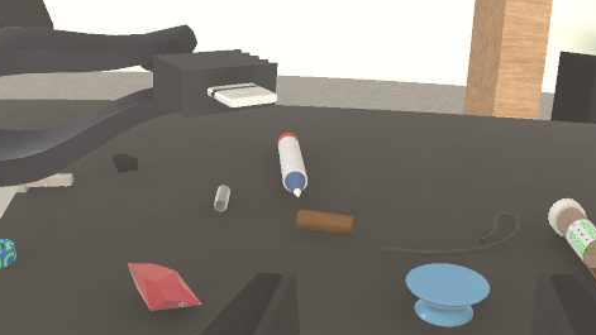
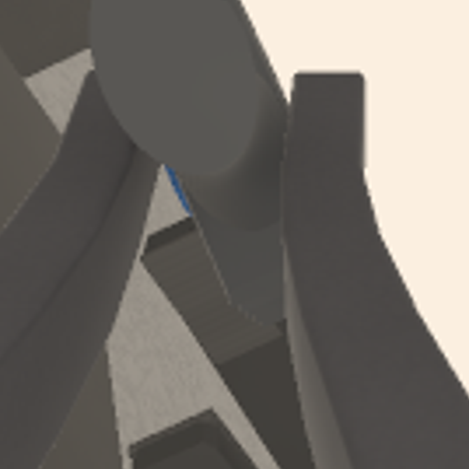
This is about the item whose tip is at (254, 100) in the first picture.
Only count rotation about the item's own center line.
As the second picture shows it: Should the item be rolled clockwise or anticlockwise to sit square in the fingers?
Clockwise
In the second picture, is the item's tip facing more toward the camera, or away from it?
Away
